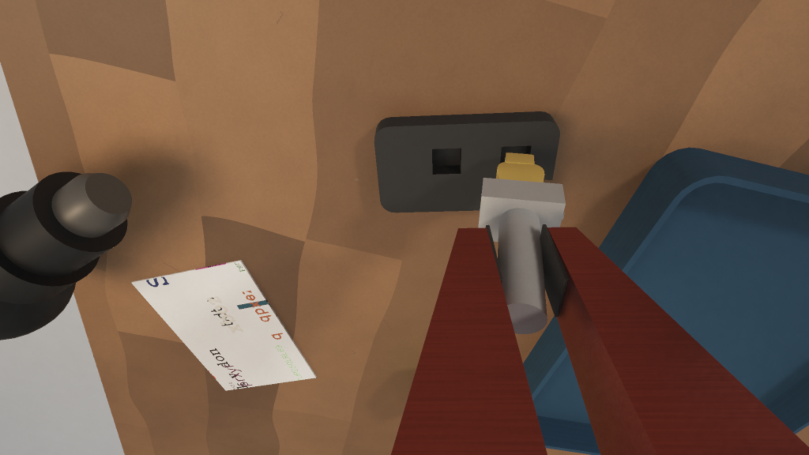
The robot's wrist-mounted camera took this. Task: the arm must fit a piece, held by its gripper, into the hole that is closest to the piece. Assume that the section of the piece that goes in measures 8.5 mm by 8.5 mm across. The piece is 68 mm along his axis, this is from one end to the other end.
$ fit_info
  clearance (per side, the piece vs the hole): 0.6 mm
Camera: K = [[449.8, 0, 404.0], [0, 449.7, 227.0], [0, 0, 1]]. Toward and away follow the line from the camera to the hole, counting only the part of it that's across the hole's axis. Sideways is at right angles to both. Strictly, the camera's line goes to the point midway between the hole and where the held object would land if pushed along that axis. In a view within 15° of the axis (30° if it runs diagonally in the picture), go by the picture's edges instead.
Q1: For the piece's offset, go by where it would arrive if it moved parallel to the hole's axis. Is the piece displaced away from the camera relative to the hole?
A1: No
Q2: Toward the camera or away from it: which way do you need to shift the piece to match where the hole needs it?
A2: Away
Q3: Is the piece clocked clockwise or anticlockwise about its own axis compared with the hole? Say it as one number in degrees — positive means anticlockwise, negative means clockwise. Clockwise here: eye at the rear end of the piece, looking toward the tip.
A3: -2
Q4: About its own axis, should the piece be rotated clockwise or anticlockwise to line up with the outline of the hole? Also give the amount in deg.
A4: 2° anticlockwise
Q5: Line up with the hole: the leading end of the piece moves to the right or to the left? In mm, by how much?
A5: 0.7 mm left
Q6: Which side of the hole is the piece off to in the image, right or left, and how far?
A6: Right, 0.7 mm
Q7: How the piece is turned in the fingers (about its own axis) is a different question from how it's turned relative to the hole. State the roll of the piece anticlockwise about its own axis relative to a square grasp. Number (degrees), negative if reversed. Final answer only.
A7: 0
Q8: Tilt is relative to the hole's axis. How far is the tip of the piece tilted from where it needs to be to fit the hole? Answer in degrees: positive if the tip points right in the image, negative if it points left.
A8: +9°
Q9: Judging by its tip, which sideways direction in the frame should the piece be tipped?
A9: Left
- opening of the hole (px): (515, 159)
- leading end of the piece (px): (517, 160)
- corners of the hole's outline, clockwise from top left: (501, 146), (531, 145), (528, 171), (499, 172)
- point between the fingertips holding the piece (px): (512, 243)
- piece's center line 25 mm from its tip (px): (518, 204)
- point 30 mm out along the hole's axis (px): (533, 211)
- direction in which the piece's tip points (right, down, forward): [0.19, -0.61, 0.77]
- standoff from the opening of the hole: 4.0 mm
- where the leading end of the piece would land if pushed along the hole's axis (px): (515, 154)
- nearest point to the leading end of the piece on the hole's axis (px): (517, 165)
